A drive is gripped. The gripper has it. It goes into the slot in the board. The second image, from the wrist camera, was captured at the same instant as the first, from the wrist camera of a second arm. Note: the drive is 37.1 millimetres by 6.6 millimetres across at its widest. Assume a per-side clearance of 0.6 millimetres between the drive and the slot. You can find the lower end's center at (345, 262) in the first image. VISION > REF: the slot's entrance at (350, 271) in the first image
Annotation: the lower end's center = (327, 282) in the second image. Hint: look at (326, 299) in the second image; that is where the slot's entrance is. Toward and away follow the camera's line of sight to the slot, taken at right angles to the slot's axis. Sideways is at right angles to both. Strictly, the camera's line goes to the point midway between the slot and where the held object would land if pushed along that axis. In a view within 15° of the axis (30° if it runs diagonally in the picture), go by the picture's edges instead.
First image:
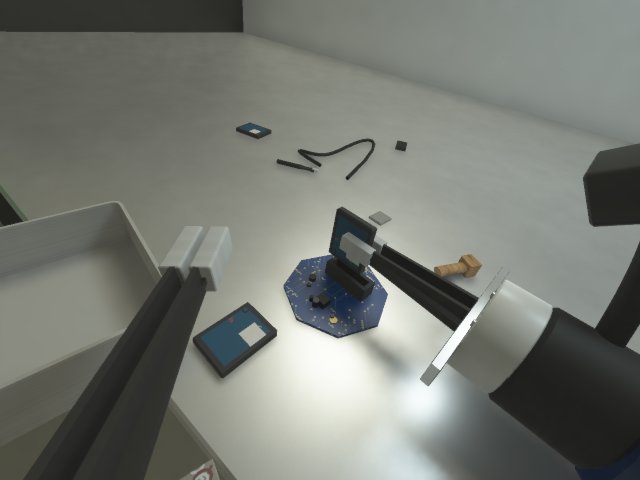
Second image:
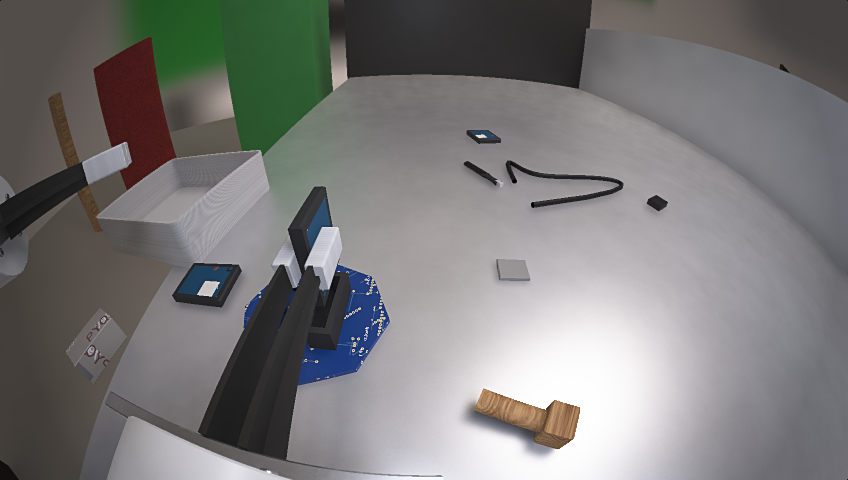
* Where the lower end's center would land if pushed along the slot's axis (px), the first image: (344, 267)
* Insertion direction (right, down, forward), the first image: [-0.12, 0.76, 0.64]
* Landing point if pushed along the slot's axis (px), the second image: (329, 290)
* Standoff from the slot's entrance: 6.3 mm
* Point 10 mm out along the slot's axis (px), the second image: (322, 287)
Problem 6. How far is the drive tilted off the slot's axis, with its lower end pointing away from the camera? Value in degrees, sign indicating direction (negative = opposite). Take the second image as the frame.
0
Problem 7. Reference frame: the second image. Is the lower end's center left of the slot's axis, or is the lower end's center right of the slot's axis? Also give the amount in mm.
3.2 mm right
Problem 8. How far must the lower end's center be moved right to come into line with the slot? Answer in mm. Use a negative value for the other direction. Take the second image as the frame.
-3.2
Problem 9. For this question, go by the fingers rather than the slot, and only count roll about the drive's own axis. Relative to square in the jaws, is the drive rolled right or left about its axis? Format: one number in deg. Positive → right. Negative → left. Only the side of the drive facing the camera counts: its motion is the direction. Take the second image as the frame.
0
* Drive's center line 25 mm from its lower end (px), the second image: (317, 247)
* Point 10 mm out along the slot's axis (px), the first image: (352, 263)
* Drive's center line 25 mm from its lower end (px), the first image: (350, 241)
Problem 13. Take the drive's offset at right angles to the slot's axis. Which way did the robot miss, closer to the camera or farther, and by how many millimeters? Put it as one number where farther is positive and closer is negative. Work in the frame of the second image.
+6.5 mm
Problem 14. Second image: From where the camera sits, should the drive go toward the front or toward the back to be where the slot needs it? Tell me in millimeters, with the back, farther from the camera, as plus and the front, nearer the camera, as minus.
-6.5 mm
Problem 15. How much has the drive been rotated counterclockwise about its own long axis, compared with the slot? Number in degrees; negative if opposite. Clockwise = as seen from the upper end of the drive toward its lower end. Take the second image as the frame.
1
